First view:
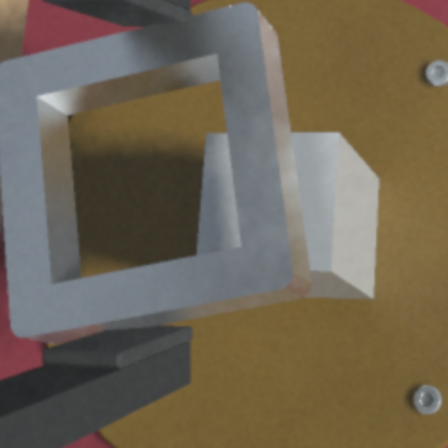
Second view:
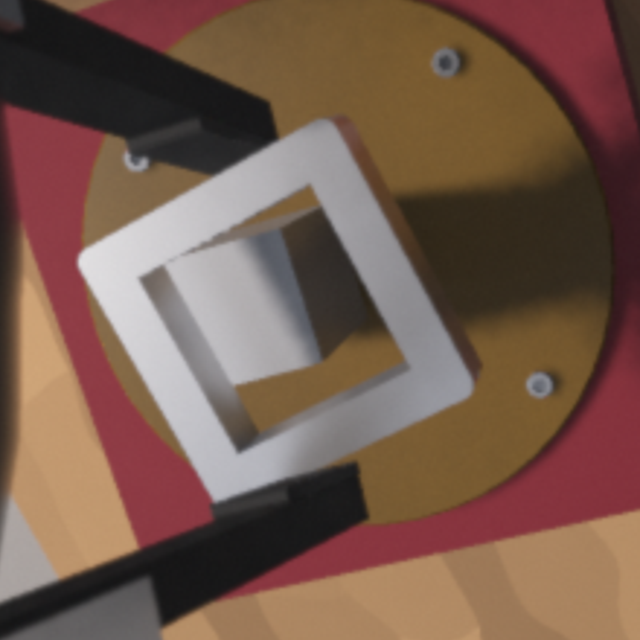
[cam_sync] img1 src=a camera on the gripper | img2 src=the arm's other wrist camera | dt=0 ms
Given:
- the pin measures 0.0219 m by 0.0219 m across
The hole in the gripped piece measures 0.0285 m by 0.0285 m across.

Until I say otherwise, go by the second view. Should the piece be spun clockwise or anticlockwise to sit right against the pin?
clockwise

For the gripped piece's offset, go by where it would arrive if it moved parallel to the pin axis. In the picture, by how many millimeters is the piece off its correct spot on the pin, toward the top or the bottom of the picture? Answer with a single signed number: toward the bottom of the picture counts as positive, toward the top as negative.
-4 mm

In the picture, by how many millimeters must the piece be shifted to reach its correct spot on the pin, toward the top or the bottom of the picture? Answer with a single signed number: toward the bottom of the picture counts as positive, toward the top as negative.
+4 mm

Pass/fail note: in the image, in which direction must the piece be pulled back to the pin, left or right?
Left

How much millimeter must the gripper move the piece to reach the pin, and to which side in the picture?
13 mm to the left

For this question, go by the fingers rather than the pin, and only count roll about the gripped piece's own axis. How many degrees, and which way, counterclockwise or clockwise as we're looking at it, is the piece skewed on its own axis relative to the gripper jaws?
12 degrees counterclockwise

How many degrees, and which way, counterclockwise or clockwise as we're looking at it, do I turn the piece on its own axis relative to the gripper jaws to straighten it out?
12 degrees clockwise
